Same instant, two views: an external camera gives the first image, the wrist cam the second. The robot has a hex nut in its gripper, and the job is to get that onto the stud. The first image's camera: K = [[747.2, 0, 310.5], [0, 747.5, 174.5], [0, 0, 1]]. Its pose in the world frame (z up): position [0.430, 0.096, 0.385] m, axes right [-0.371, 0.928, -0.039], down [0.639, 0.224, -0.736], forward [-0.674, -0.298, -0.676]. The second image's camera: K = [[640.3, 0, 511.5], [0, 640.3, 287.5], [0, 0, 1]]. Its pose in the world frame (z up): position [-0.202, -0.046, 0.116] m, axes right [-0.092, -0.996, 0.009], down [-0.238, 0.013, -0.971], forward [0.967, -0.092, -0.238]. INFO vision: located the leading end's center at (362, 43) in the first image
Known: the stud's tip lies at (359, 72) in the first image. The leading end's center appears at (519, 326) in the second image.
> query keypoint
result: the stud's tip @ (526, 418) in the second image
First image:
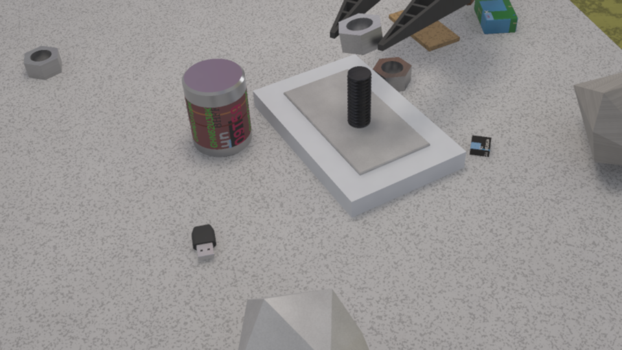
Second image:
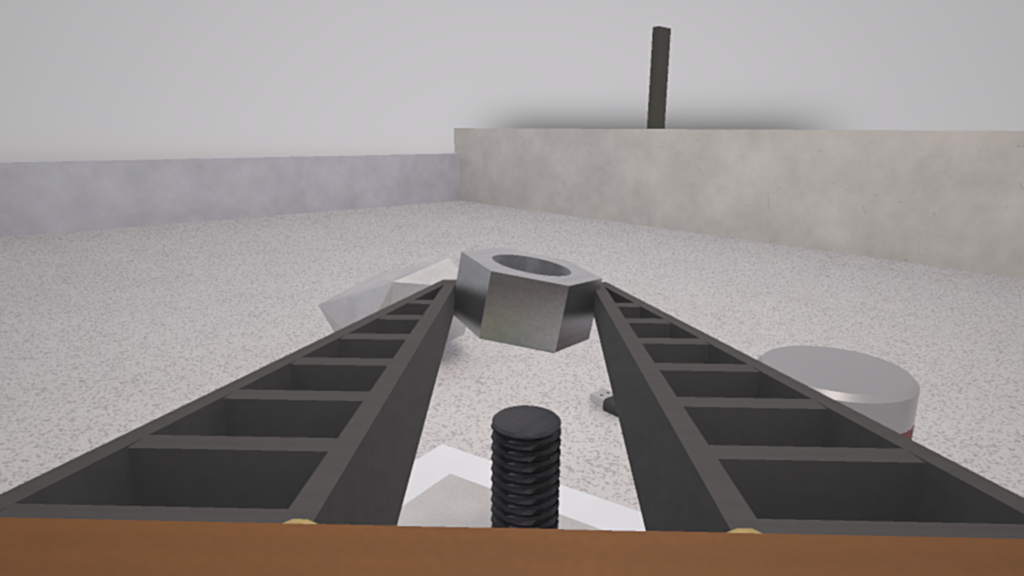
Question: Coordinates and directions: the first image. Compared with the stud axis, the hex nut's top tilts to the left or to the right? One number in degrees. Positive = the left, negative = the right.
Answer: 8.9
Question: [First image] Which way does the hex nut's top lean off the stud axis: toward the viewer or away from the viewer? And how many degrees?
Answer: Away, 4.2 degrees
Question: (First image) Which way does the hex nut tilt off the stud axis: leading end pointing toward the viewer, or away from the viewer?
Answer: Toward
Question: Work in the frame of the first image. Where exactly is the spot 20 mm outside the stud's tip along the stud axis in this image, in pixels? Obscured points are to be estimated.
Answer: (359, 51)
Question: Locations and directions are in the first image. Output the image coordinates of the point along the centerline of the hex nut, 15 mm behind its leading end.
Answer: (359, 26)
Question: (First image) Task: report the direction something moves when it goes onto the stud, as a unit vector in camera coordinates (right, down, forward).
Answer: [0.04, 0.74, 0.68]
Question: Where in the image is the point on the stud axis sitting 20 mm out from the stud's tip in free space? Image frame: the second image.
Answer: (527, 349)
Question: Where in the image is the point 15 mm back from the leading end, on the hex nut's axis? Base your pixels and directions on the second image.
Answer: (530, 272)
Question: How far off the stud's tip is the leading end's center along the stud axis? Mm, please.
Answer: 27 mm
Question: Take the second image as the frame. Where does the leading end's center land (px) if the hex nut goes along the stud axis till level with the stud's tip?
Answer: (518, 420)
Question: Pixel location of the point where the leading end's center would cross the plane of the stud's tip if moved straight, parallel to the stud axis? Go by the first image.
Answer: (362, 72)
